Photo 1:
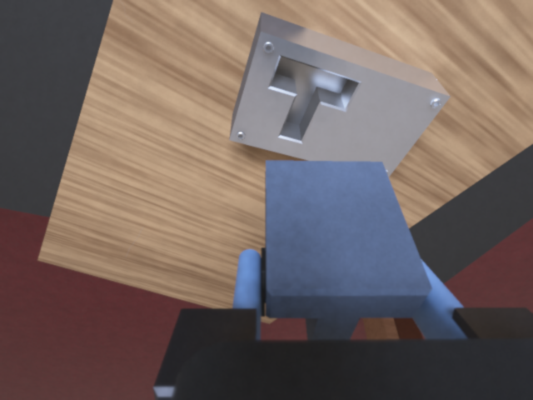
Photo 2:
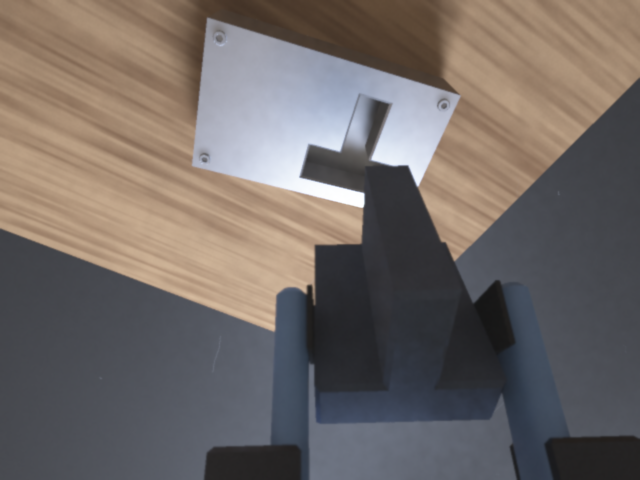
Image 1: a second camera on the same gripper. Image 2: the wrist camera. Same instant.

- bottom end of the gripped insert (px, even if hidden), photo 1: [316, 199]
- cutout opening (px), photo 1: [304, 107]
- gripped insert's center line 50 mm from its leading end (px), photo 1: [335, 319]
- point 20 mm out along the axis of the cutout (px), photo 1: [308, 128]
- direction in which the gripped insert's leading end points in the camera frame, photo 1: [-0.02, -0.71, 0.70]
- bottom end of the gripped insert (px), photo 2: [381, 225]
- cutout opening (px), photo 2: [358, 146]
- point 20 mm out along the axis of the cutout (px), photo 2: [363, 165]
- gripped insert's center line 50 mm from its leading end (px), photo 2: [412, 357]
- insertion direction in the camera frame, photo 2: [-0.02, -0.58, 0.81]
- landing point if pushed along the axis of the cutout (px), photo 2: [361, 141]
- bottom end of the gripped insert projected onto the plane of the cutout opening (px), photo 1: [302, 111]
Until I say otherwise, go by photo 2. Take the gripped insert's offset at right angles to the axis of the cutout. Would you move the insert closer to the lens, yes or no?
No
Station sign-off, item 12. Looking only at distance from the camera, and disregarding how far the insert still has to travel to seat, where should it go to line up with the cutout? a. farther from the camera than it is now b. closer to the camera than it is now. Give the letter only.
a
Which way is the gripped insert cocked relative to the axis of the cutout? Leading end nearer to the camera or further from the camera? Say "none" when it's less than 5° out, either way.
none
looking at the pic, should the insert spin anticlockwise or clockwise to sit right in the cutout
clockwise
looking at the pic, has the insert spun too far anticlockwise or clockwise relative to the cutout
anticlockwise
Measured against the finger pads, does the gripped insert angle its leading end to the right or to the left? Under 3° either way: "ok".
ok
